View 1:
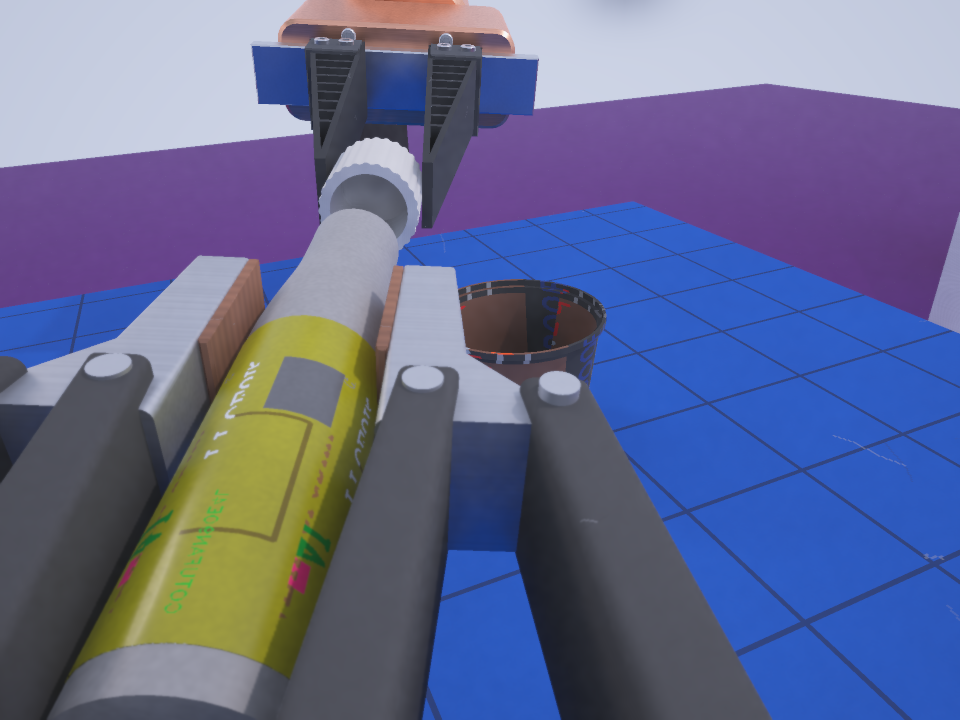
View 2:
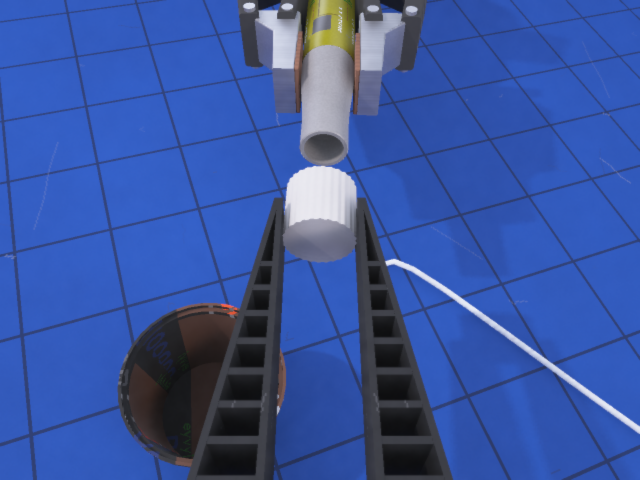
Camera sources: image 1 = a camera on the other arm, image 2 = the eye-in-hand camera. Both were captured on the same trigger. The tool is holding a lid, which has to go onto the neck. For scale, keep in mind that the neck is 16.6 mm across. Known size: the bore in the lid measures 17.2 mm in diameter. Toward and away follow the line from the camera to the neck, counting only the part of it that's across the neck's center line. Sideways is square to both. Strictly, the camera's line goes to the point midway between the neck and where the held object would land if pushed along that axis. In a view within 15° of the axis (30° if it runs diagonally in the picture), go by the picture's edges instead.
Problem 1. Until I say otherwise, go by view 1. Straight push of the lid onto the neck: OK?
Yes. It's lined up and straight, so guide it straight on.
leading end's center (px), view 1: (368, 212)
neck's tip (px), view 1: (356, 248)
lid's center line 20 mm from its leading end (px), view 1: (378, 183)
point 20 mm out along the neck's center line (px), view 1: (369, 211)
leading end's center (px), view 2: (321, 190)
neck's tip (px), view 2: (323, 149)
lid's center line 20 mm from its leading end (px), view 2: (319, 241)
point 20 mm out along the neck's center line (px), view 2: (321, 193)
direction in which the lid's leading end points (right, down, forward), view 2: [0.04, -0.80, 0.59]
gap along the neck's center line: 19.0 mm
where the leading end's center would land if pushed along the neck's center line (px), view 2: (323, 148)
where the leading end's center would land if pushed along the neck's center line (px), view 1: (356, 247)
